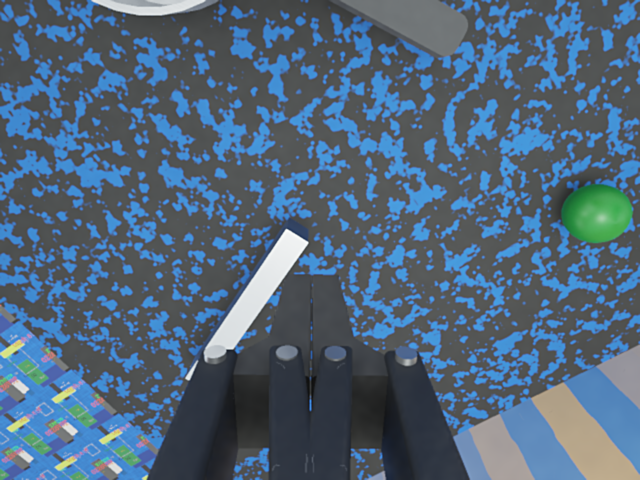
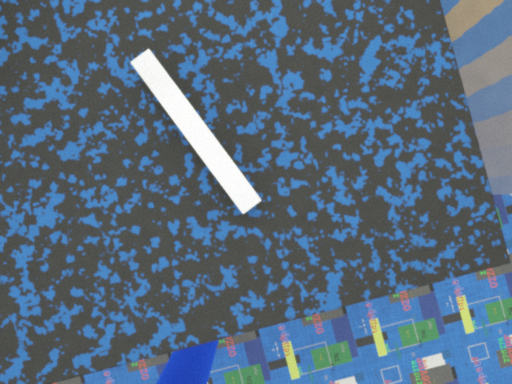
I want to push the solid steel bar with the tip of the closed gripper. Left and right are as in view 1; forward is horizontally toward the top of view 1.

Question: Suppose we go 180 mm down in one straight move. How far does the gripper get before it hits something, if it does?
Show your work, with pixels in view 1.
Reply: Path of the gripper's tip: (311, 301) to (313, 182)
Height above the table: 166 mm to -14 mm
After 167 mm, a finger hits the table at (313, 172).
Answer: About 167 mm
